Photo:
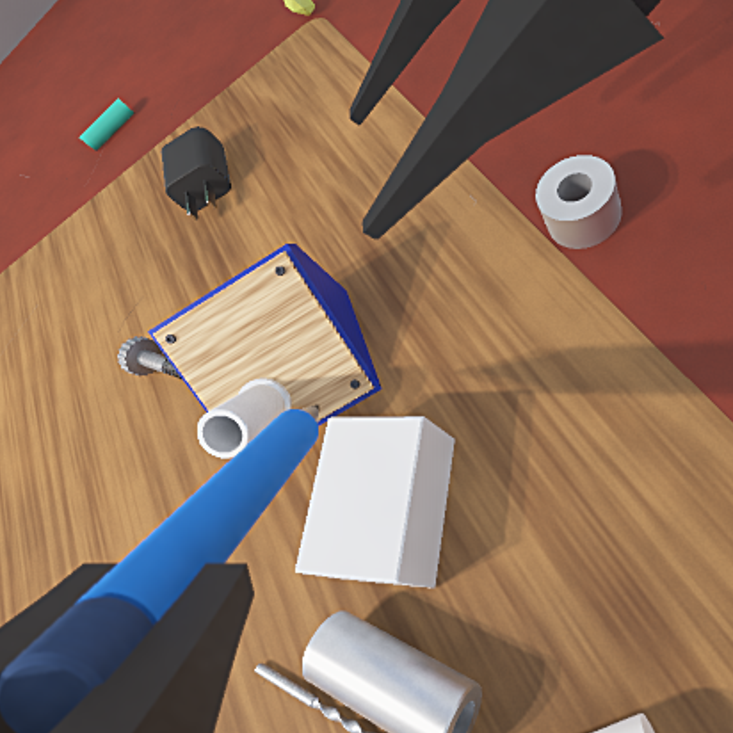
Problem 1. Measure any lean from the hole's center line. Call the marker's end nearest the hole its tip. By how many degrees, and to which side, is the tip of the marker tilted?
3° to the left

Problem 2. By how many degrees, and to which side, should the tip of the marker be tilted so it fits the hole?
3° to the right

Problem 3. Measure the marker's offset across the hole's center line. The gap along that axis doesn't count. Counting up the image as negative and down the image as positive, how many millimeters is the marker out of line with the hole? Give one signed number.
-10.5 mm

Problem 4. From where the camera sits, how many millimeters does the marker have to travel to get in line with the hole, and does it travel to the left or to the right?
34.6 mm, to the left

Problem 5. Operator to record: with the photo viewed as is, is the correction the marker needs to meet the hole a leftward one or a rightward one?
Leftward

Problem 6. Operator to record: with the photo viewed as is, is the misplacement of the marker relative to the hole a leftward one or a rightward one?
Rightward
